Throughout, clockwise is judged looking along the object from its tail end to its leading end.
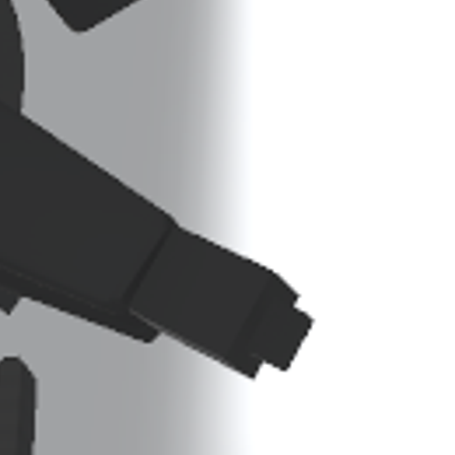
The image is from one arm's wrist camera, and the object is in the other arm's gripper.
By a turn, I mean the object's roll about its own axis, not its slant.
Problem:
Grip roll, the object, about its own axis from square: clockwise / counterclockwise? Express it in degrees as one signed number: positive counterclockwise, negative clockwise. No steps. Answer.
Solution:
-4.6
